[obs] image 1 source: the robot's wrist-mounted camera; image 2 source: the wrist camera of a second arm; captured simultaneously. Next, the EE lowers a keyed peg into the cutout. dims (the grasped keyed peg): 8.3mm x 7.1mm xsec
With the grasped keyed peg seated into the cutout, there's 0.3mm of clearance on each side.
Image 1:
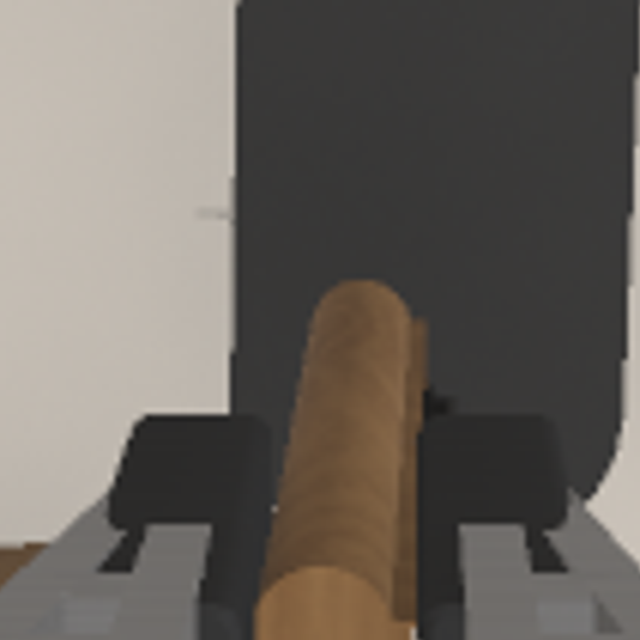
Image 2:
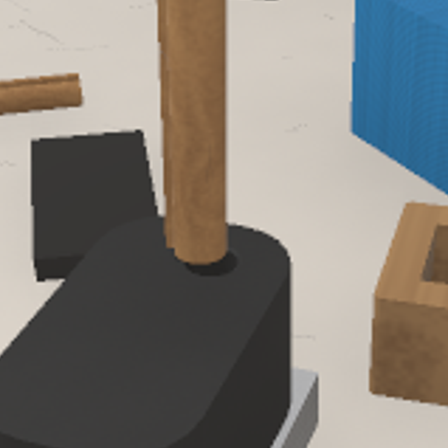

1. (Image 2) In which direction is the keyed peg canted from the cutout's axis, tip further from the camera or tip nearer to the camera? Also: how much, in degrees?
Nearer, 3 degrees
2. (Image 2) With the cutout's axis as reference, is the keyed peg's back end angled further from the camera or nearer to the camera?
Further
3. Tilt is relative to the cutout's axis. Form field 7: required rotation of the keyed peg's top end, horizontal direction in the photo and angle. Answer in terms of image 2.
Left, 3°
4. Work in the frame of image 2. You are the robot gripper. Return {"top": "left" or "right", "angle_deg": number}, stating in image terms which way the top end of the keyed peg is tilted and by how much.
{"top": "right", "angle_deg": 3}
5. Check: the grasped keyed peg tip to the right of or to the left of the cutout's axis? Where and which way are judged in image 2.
Left
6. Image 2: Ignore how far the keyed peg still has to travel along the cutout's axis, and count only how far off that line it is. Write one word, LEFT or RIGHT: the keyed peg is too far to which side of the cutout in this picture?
LEFT
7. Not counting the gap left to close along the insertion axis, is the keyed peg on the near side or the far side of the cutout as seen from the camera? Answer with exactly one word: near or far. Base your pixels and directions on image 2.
near
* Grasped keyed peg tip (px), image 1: [361, 328]
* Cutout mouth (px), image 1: [383, 414]
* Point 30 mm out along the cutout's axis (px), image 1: [380, 537]
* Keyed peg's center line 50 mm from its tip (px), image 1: [325, 605]
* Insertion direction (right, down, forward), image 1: [0.00, -0.15, 0.99]
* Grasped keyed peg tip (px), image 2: [200, 250]
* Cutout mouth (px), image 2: [212, 260]
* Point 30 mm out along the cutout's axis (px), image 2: [200, 61]
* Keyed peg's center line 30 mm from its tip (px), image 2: [196, 28]
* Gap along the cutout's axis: 0.7 cm
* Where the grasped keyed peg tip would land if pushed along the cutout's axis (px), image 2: [203, 292]
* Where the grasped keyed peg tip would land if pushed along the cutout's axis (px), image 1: [362, 307]
